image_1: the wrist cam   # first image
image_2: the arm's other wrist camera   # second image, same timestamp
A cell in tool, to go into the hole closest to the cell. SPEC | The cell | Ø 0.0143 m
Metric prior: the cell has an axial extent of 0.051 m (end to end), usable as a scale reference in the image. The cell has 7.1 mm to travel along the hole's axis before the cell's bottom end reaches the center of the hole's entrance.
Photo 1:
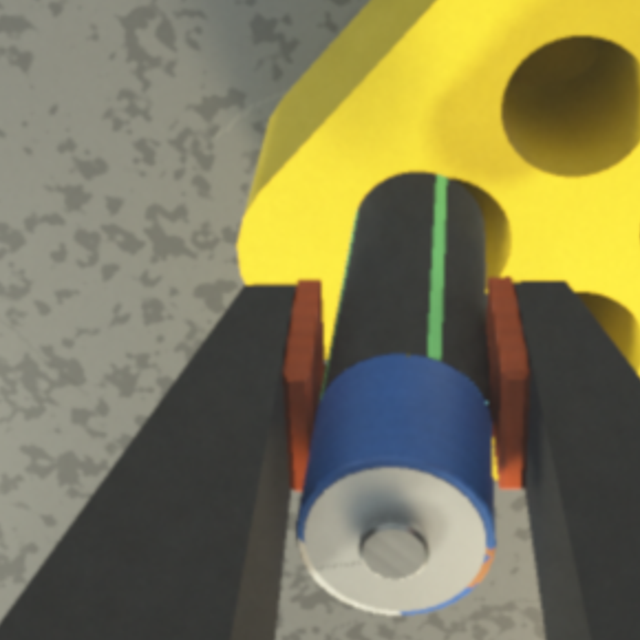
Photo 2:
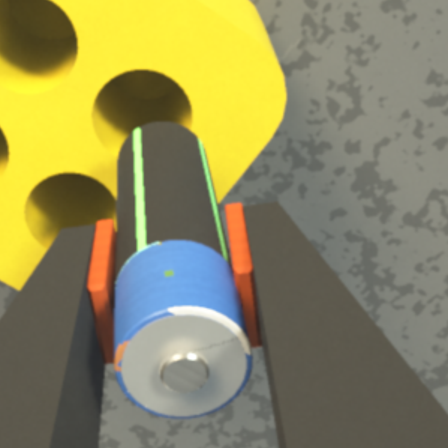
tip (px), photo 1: (418, 229)
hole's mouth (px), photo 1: (440, 242)
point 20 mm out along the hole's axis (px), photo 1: (447, 332)
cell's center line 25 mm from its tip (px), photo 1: (409, 352)
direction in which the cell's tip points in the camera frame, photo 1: [0.08, -0.42, 0.91]
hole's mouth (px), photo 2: (142, 117)
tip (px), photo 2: (162, 162)
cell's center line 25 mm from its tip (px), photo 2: (170, 242)
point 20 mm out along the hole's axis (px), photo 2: (138, 170)
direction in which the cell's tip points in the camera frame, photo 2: [-0.03, -0.41, 0.91]
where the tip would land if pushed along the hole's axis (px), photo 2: (162, 144)
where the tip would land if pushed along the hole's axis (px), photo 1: (417, 201)
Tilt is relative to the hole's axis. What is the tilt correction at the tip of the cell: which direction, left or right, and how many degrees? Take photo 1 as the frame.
Left, 3.0°
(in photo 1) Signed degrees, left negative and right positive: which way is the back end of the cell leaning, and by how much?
-3.0°
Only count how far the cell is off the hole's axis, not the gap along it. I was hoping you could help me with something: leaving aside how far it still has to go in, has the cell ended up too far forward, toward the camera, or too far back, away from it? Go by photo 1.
forward
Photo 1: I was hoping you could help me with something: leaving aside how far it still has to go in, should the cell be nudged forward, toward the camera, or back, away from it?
back
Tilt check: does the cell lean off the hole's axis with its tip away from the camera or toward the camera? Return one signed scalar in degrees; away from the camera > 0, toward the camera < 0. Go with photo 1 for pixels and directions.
+0.2
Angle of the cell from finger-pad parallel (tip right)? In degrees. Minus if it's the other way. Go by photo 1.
+3.0
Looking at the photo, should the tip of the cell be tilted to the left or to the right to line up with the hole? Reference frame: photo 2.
To the right.
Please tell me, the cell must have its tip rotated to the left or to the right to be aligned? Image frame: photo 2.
To the right.
